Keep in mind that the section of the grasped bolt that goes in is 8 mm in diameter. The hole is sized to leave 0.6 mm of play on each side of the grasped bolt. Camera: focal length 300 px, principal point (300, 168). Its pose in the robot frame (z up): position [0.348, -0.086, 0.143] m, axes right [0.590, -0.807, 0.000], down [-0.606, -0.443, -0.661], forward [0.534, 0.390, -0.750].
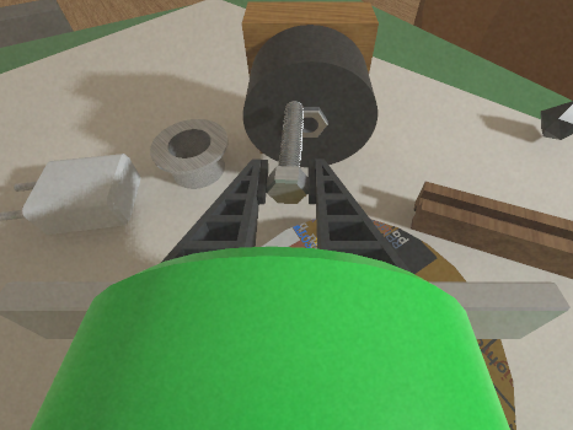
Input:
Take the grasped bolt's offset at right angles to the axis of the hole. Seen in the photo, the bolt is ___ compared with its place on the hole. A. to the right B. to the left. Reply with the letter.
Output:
B
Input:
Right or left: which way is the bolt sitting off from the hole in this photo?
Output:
left
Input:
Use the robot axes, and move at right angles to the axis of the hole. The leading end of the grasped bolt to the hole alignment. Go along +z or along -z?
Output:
-z
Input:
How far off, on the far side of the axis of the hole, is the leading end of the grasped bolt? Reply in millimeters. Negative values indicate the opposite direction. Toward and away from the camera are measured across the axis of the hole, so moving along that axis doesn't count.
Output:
-11
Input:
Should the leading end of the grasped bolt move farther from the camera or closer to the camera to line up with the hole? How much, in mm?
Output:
11 mm farther
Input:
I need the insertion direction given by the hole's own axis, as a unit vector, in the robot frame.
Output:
[0.81, 0.59, 0.00]
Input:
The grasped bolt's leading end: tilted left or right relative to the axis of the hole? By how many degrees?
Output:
3° right
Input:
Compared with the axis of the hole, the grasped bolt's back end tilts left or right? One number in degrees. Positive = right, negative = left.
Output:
-3
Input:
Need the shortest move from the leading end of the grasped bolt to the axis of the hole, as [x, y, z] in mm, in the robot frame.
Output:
[3.5, -4.8, -10.7]
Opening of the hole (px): (308, 125)
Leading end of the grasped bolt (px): (294, 108)
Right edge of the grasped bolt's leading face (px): (303, 108)
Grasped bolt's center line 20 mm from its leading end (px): (291, 141)
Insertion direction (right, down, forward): [0.00, -0.75, 0.66]
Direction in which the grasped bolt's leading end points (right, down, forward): [0.04, -0.75, 0.66]
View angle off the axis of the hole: 40°
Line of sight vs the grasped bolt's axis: 37°
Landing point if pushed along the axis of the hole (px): (294, 105)
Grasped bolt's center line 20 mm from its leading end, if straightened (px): (293, 141)
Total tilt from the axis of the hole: 3°
